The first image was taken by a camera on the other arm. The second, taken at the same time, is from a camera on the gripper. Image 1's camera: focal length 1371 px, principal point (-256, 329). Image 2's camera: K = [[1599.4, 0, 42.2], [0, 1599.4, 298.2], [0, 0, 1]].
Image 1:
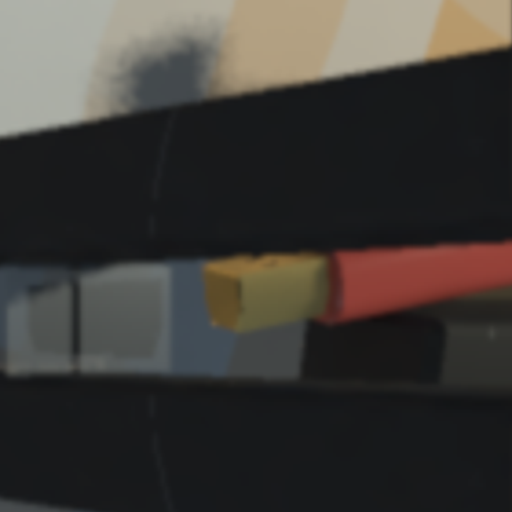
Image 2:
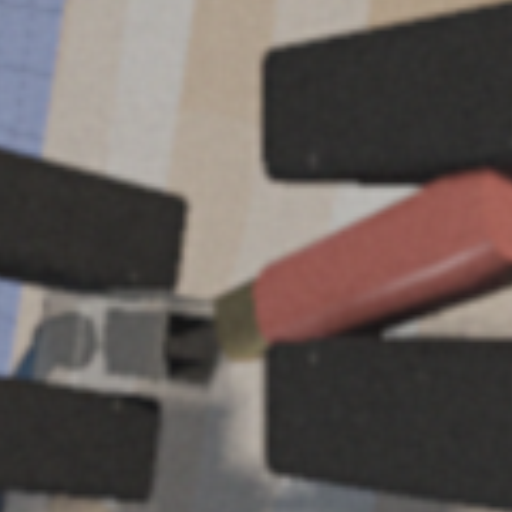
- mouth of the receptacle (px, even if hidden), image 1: (132, 319)
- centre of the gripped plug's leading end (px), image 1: (221, 299)
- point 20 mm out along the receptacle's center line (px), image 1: (258, 319)
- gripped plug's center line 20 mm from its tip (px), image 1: (367, 269)
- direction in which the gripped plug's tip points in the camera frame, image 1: [-0.97, 0.19, -0.18]
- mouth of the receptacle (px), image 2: (191, 348)
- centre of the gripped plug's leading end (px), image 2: (247, 329)
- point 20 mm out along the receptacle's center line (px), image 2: (310, 356)
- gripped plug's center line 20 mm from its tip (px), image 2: (341, 290)
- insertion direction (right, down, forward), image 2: [-0.56, -0.01, 0.83]
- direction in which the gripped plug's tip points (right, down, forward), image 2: [-0.35, 0.21, 0.91]
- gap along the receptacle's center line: 12 mm
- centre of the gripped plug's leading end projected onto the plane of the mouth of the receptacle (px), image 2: (179, 326)
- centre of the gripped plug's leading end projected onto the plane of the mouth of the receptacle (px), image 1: (145, 298)

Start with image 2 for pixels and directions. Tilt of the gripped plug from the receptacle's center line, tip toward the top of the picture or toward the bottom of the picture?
down

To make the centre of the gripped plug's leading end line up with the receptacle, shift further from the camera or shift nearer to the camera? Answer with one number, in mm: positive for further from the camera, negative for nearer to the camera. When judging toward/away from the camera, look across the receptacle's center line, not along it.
2

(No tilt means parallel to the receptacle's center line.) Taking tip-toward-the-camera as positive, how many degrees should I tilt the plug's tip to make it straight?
14 degrees

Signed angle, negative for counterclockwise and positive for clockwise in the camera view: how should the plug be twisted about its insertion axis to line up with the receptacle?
9°

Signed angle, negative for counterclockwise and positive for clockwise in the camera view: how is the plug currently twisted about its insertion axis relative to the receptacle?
-9°

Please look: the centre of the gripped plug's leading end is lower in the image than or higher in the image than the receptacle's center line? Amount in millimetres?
higher, 3 mm

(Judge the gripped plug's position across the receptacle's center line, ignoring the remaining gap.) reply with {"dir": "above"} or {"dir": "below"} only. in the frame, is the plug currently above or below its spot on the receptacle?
{"dir": "above"}
